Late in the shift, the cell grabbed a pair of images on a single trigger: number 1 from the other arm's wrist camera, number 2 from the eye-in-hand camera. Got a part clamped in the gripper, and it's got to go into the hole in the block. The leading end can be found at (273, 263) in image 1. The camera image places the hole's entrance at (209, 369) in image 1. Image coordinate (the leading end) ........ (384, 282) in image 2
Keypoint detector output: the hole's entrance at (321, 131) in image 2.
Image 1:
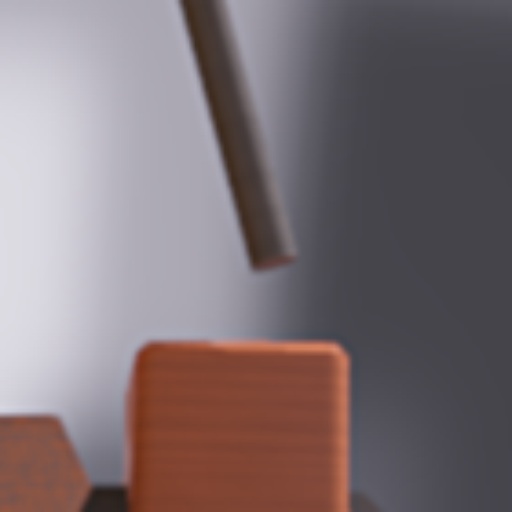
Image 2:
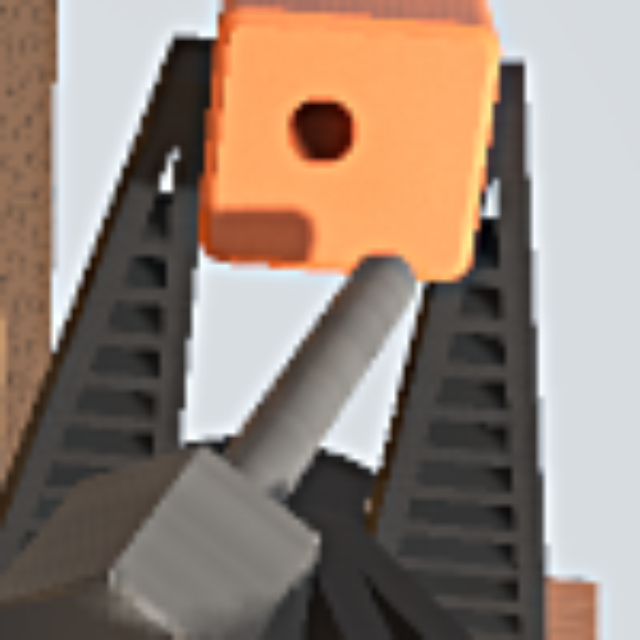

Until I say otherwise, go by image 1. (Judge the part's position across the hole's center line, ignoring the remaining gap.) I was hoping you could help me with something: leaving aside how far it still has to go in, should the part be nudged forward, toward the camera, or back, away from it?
back
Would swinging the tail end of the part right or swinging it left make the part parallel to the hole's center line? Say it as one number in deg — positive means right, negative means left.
15
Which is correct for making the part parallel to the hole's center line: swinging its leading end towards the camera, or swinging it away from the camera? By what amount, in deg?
Towards, 6°
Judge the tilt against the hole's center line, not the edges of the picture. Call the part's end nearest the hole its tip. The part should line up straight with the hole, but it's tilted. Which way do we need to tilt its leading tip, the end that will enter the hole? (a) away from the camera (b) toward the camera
b
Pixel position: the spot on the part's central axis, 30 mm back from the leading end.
(212, 37)
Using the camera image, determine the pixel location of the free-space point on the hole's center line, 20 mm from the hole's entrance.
(210, 222)
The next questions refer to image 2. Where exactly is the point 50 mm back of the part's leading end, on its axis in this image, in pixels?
(211, 540)
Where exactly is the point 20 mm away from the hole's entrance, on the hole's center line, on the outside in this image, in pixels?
(322, 201)
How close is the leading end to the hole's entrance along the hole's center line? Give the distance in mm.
10.9 mm
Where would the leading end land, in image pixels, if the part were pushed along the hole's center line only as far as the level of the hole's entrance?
(380, 241)
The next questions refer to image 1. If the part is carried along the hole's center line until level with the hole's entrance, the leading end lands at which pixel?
(273, 349)
